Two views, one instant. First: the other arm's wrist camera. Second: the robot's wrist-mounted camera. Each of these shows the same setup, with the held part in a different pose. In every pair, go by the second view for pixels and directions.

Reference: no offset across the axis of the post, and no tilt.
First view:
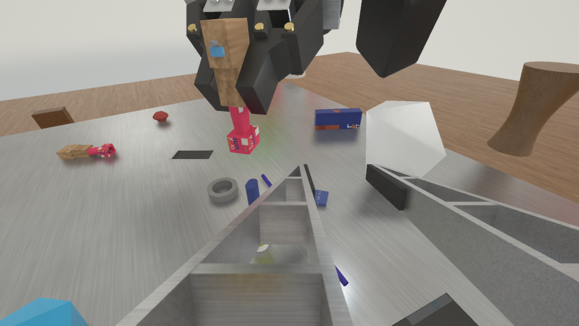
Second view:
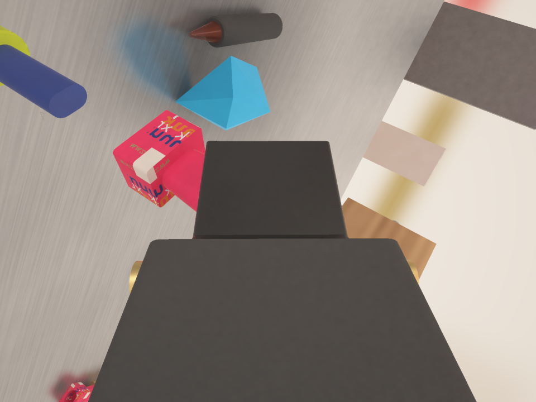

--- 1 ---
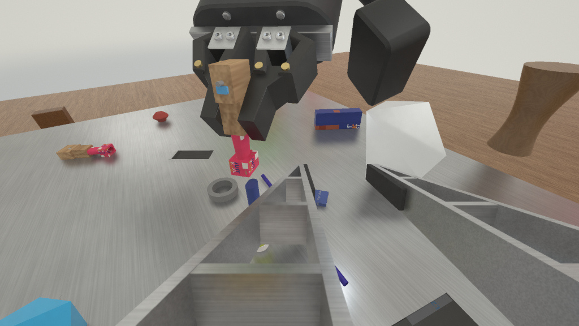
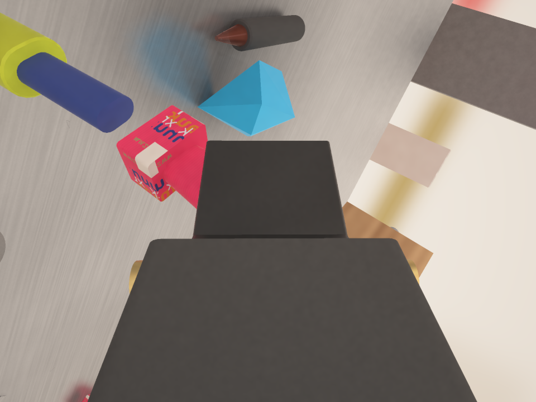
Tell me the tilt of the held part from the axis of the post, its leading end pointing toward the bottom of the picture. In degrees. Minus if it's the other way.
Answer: -3

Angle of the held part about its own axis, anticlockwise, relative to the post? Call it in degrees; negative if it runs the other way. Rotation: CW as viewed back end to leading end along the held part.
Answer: 0

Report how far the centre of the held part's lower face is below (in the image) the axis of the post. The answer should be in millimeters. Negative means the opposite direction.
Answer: 1.5

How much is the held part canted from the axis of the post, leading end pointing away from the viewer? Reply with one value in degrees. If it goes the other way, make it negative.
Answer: 1

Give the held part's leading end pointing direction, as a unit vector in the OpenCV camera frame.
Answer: [-0.78, -0.52, 0.35]

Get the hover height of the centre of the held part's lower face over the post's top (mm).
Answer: 11.7 mm

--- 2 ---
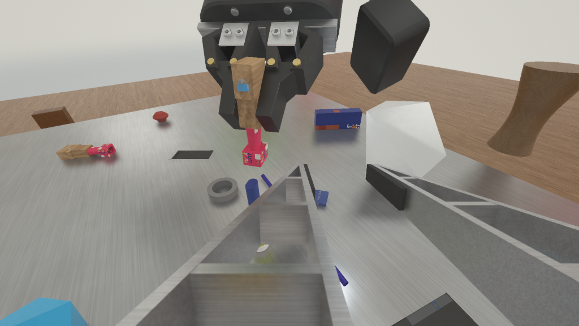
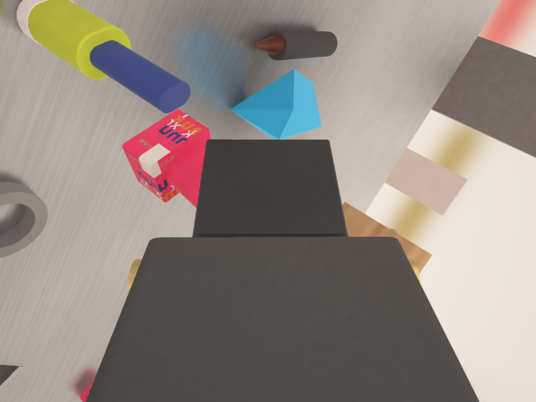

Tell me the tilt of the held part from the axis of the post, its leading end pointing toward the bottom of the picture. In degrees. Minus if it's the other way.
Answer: 1

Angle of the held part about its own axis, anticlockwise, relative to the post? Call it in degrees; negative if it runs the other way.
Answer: 3

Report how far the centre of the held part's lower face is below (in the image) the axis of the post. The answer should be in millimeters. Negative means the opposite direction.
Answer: 13.0

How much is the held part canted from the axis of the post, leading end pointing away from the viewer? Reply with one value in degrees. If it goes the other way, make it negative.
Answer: 3

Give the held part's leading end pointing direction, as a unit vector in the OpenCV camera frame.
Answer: [-0.75, -0.51, 0.42]

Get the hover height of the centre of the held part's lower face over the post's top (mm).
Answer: 10.2 mm

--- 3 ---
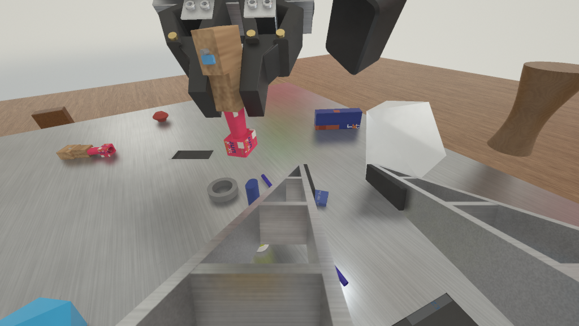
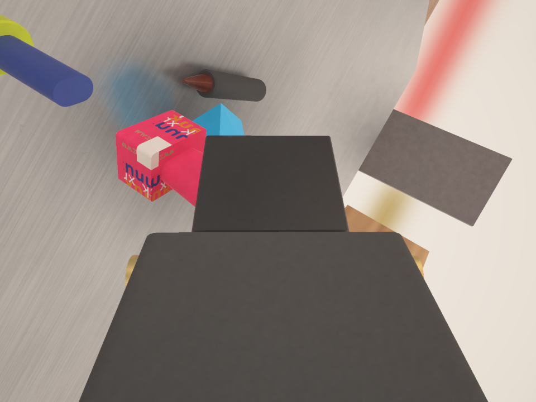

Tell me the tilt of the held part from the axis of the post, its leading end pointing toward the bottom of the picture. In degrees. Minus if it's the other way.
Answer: -1

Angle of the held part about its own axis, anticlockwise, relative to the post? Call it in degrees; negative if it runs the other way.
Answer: -2

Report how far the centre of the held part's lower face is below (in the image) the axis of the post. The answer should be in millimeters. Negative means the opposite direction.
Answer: 2.2

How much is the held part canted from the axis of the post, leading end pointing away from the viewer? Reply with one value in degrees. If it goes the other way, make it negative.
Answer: -2

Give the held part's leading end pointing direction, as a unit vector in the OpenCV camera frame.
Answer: [-0.82, -0.50, 0.29]

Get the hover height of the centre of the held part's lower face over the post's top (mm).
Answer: 26.8 mm

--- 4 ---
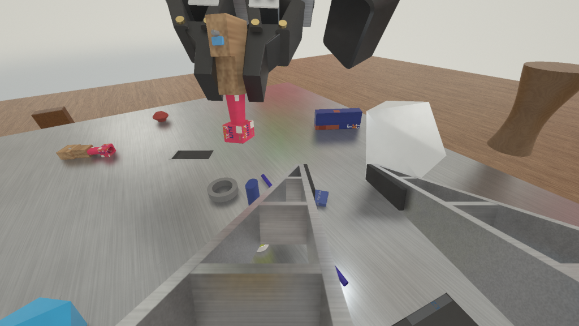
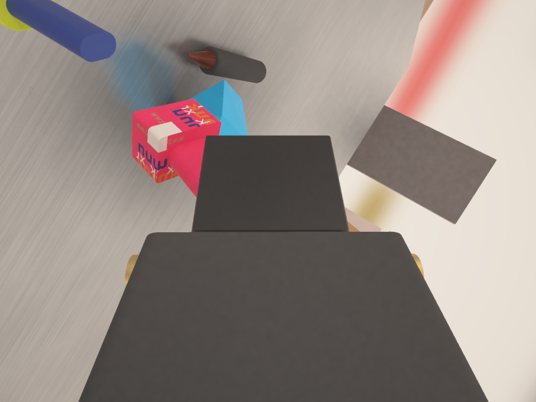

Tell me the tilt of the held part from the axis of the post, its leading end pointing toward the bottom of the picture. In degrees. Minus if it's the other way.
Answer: -9

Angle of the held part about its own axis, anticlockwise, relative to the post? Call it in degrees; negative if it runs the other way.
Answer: -1

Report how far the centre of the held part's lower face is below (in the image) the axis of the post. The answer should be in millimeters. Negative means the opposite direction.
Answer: 9.1

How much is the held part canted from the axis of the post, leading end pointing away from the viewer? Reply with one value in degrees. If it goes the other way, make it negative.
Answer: 7

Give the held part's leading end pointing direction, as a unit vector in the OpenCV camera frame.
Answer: [-0.68, -0.62, 0.38]

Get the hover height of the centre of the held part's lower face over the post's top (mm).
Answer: 30.9 mm
